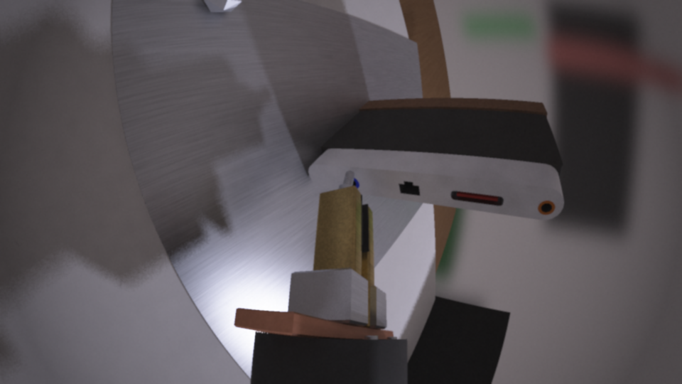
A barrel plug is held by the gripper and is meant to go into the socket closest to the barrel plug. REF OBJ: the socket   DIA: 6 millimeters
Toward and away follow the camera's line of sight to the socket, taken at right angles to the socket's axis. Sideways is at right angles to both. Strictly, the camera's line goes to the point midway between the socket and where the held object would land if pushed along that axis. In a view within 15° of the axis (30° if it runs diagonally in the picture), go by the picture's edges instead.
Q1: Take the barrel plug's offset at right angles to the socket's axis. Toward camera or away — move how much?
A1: 9.4 mm away from the camera.

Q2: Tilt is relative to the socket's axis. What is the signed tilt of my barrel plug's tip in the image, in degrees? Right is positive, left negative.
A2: -21°

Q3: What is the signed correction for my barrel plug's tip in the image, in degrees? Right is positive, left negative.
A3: 21°

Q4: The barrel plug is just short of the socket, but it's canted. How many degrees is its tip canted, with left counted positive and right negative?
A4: +21°
